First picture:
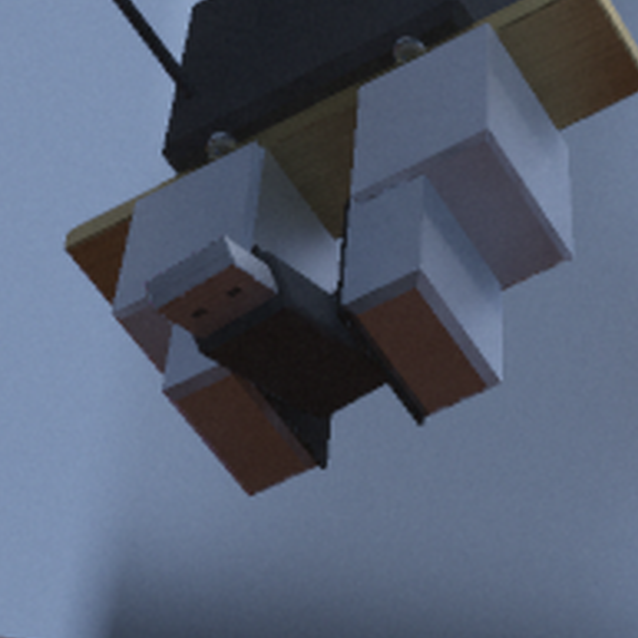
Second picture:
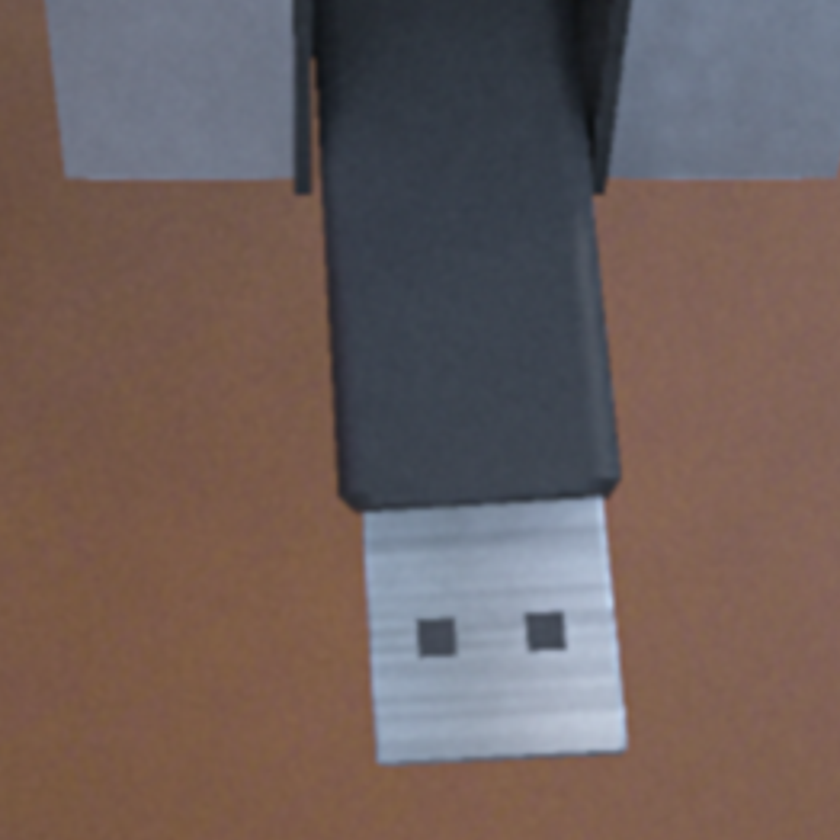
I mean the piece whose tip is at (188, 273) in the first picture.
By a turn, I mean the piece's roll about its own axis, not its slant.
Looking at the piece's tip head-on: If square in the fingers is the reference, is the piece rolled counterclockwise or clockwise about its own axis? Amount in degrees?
7 deg counterclockwise
